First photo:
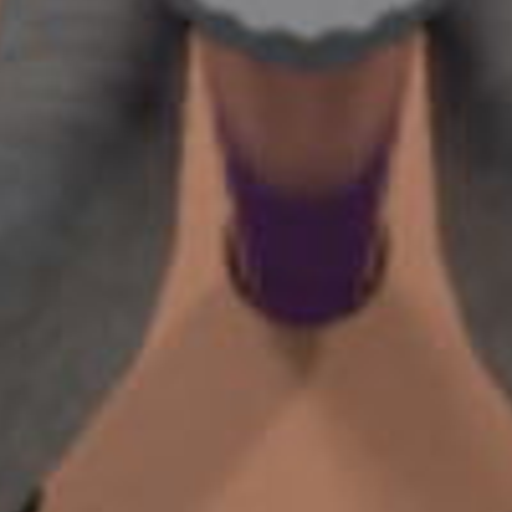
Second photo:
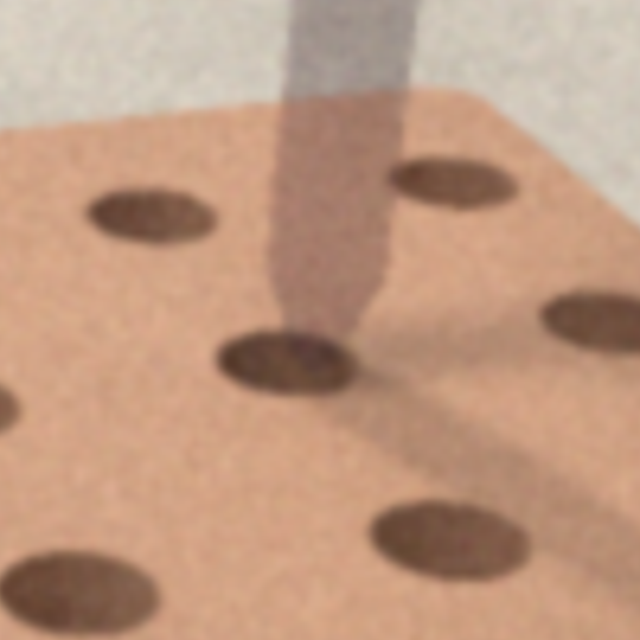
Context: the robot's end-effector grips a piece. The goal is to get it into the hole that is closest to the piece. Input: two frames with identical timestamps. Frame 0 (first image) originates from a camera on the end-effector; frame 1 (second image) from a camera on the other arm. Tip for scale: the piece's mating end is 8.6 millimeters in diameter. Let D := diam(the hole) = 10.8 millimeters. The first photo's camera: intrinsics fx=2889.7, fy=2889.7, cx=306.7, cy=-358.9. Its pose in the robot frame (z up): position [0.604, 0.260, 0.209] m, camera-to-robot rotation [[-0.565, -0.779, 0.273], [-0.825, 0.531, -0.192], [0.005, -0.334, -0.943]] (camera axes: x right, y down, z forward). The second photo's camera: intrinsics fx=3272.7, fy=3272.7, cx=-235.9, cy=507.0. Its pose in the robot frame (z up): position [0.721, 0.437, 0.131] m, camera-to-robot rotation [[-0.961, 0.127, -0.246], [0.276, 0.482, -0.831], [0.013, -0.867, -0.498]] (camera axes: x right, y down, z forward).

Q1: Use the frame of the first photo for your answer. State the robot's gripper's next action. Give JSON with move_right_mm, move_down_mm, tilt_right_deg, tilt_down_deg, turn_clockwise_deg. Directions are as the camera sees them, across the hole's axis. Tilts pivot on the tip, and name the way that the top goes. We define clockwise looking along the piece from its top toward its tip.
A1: {"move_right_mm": -0.1, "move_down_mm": -1.9, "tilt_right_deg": 0, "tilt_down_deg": 0, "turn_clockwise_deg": 0}
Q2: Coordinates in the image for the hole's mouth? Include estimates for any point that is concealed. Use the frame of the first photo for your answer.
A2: (306,243)
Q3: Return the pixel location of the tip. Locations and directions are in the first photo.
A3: (307,273)
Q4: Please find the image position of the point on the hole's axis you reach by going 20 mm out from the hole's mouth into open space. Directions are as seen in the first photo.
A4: (307,195)
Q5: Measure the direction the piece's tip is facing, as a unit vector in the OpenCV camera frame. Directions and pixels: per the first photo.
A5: [0.00, 0.33, 0.94]
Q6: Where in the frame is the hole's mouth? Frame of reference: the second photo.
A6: (287,363)
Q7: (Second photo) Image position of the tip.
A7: (313,365)
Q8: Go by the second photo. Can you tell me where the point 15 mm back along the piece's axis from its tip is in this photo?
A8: (335,176)
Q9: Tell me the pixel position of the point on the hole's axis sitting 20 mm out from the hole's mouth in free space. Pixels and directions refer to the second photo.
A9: (314,108)
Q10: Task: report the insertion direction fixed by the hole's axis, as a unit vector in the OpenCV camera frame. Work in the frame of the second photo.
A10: [-0.01, 0.87, 0.50]
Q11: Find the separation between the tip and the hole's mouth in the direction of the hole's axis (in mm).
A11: 0 mm
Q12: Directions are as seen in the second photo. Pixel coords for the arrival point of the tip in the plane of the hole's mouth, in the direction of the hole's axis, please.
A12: (313,367)
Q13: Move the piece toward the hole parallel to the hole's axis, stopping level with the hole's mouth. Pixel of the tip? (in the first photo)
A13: (307,273)
